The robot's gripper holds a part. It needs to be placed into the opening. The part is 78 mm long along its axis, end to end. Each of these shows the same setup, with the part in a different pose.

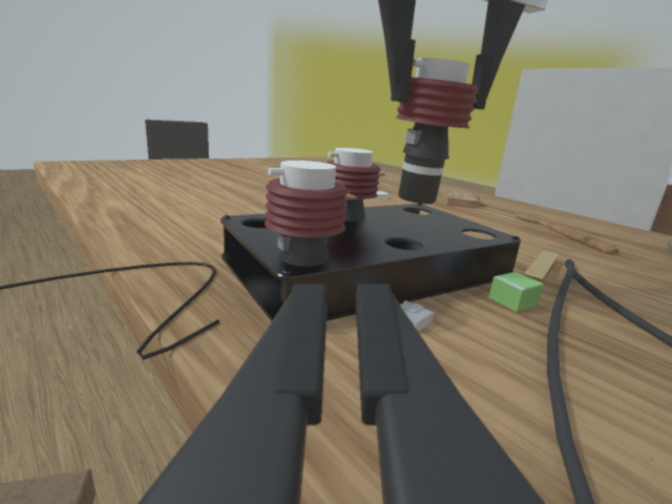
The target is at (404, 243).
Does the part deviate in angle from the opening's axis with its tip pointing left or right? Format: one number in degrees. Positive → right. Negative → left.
-3
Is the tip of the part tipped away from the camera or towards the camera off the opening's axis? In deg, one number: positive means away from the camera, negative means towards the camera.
+2
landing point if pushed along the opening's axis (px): (410, 243)
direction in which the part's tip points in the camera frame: [-0.12, 0.91, 0.39]

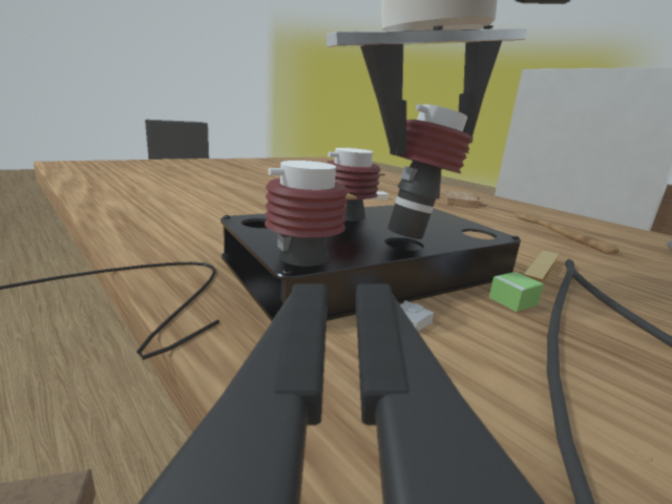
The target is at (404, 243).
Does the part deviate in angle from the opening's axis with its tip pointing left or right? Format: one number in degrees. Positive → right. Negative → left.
-9
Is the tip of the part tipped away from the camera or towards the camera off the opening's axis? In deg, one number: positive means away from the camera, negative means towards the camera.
-7
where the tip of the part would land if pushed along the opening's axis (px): (403, 242)
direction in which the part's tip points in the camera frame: [-0.26, 0.93, 0.25]

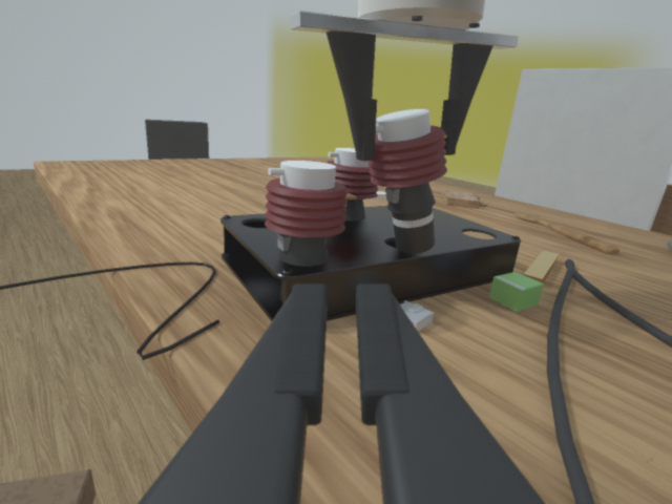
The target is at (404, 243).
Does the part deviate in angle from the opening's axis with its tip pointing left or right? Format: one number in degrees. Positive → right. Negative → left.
+13
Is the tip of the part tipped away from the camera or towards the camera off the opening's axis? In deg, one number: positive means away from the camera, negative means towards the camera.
+10
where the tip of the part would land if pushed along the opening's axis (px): (414, 250)
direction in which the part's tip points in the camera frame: [0.18, 0.87, 0.46]

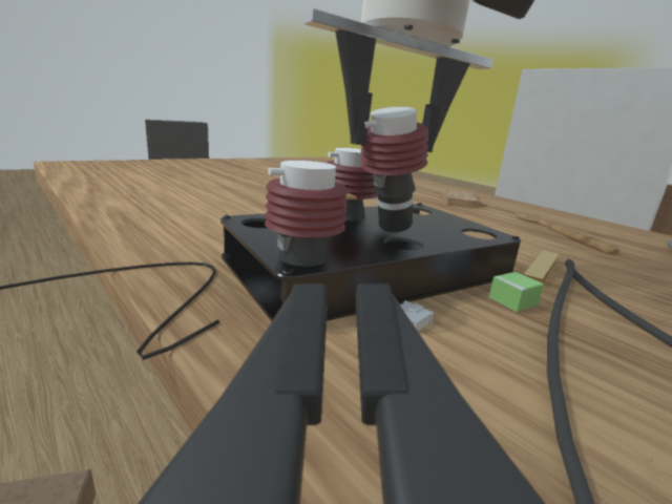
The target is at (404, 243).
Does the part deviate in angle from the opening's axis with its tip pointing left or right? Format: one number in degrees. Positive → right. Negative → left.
+7
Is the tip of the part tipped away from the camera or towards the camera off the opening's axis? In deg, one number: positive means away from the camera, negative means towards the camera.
+13
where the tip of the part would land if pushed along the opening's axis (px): (394, 230)
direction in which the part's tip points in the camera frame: [0.09, 0.84, 0.53]

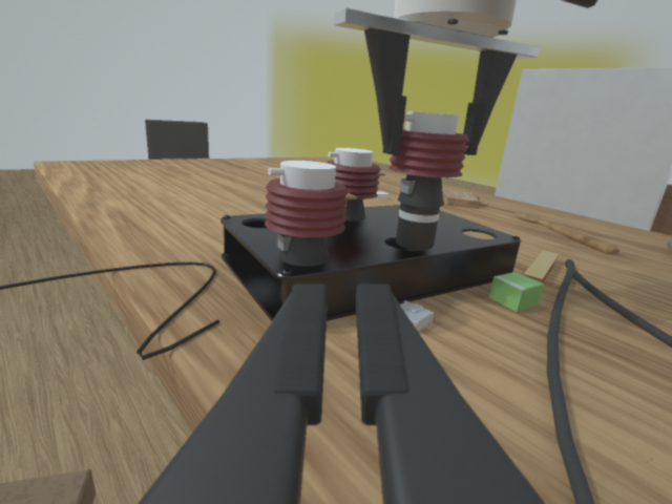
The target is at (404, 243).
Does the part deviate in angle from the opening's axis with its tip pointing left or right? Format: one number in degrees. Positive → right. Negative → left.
+1
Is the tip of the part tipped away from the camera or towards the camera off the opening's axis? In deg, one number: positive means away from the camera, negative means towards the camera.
+1
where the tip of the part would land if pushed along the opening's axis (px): (413, 248)
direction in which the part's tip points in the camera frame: [-0.07, 0.93, 0.36]

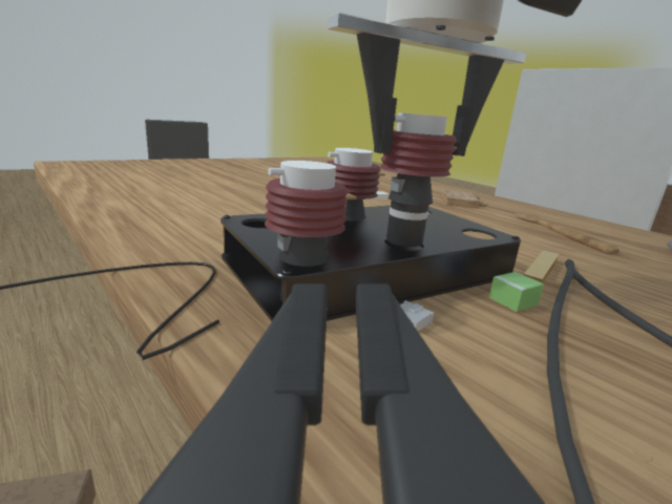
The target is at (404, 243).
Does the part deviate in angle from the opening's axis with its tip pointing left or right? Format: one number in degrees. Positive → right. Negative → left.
0
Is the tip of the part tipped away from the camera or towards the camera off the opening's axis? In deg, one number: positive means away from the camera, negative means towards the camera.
0
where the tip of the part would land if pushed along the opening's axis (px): (404, 243)
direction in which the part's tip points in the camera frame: [-0.08, 0.93, 0.35]

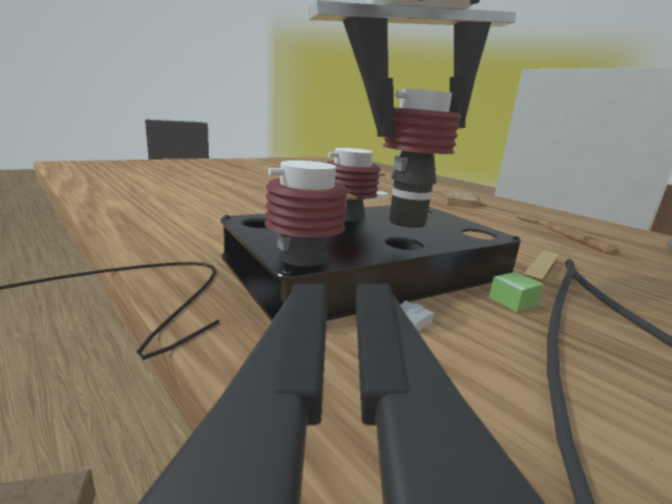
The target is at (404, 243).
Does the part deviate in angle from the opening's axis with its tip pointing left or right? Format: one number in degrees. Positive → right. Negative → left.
0
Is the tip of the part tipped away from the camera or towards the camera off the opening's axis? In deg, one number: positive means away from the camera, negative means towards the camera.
0
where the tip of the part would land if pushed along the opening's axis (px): (404, 243)
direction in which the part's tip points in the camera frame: [-0.08, 0.93, 0.35]

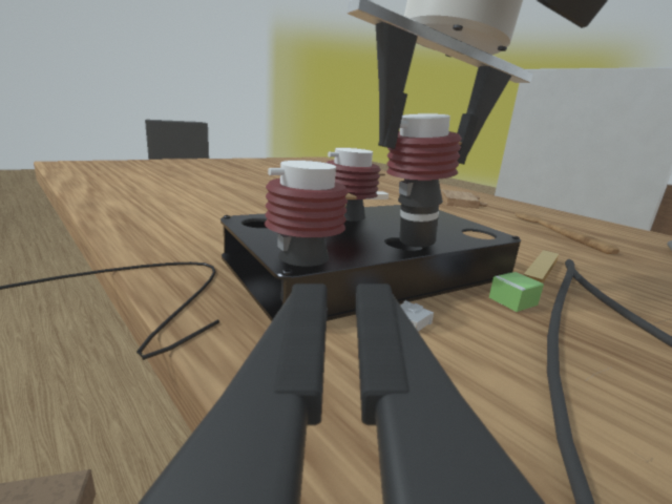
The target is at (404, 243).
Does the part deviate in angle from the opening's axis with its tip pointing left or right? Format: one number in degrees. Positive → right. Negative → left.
+5
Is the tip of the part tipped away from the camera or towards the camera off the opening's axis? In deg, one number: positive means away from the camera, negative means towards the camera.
+5
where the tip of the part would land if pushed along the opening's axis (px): (417, 242)
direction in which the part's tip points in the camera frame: [0.03, 0.91, 0.41]
